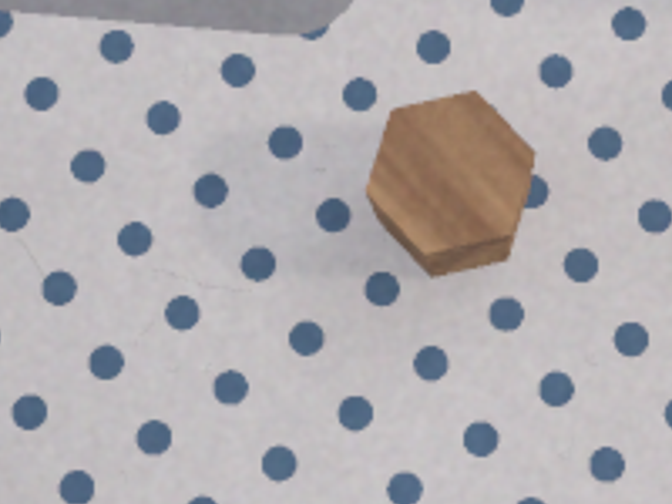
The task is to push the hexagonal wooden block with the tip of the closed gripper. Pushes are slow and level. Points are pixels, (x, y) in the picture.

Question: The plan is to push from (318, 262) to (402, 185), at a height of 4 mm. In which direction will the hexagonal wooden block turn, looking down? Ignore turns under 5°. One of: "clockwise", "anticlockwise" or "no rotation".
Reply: clockwise
